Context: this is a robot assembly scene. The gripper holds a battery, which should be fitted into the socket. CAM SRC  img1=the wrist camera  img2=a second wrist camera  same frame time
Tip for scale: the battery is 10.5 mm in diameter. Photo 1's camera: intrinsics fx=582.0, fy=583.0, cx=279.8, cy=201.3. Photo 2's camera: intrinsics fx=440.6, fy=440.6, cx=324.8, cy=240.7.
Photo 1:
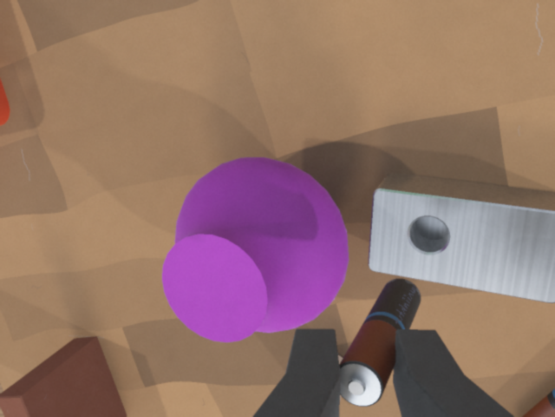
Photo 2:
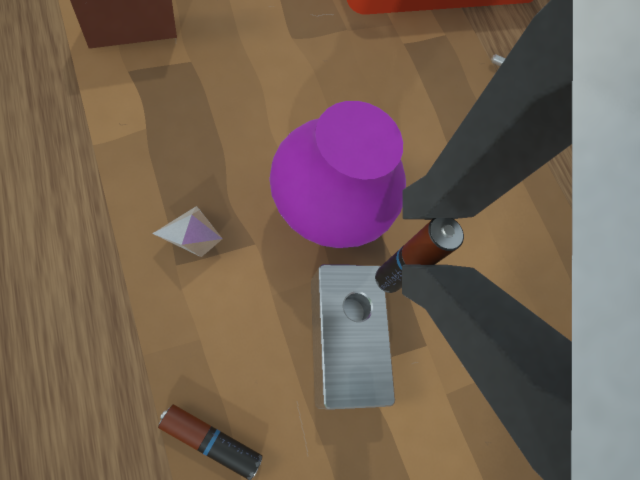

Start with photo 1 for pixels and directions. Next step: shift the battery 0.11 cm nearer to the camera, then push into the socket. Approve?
Yes. It's already straight, so go ahead.
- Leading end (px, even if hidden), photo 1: [401, 295]
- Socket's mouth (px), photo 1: [428, 235]
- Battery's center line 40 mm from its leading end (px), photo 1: [362, 374]
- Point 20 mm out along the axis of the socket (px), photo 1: [419, 258]
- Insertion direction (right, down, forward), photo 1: [0.37, -0.30, 0.88]
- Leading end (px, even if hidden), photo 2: [388, 279]
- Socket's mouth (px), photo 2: [357, 306]
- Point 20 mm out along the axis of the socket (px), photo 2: [371, 296]
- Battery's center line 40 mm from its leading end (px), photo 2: [440, 237]
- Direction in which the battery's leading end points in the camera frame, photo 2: [-0.23, 0.36, 0.90]
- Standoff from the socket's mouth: 4.43 cm
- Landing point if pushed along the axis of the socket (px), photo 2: [355, 304]
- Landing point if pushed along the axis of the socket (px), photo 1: [425, 237]
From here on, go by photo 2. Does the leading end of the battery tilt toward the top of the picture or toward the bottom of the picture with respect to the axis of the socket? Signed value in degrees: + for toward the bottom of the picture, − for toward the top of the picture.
2
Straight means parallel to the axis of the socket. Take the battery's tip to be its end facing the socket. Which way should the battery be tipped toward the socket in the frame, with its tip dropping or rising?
rising
